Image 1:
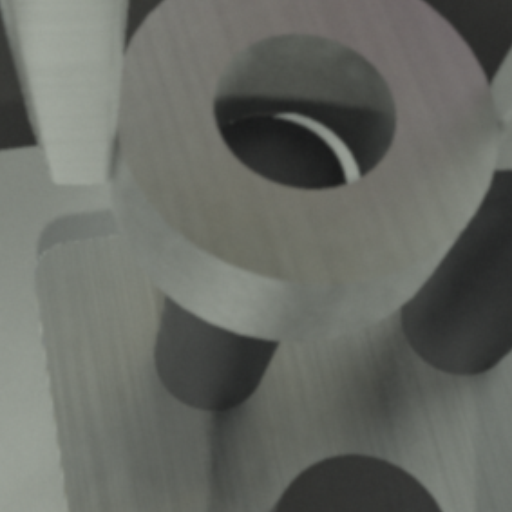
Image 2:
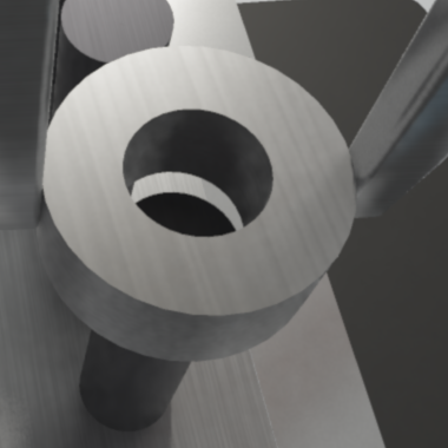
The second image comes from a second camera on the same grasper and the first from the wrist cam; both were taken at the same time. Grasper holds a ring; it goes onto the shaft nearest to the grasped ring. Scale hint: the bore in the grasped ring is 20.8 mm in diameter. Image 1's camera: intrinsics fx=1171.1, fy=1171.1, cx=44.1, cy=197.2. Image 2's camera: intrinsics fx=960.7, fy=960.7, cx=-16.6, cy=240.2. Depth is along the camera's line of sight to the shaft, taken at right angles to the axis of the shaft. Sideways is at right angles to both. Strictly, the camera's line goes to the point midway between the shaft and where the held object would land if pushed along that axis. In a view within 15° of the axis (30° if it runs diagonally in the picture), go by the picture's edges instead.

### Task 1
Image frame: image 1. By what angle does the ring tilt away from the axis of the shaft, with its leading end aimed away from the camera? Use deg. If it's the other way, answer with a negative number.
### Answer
0
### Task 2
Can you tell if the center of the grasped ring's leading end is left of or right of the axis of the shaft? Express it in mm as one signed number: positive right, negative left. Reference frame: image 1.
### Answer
+1.0
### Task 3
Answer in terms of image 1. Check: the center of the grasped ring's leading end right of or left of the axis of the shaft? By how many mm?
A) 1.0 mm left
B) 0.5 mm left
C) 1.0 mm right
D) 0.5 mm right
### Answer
C
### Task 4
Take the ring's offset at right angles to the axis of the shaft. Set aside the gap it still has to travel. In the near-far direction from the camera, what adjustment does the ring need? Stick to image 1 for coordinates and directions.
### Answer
Move it farther from the camera.
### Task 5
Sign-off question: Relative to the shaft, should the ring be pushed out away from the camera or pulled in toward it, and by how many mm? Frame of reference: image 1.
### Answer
Out away from the camera, 1.2 mm
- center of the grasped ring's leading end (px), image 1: (278, 181)
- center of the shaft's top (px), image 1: (269, 181)
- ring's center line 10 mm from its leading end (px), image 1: (292, 142)
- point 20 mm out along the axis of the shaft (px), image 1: (297, 100)
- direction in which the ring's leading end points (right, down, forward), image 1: [0.01, 0.45, 0.89]
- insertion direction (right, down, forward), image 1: [0.01, 0.45, 0.89]
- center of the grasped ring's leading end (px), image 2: (176, 229)
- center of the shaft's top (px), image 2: (177, 247)
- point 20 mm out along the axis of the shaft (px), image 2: (201, 182)
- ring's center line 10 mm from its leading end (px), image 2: (187, 197)
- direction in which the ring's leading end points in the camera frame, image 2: [0.01, 0.45, 0.89]
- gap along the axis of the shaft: 3.1 mm
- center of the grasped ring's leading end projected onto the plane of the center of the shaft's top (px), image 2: (173, 238)
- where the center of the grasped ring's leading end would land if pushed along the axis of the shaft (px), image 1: (274, 192)
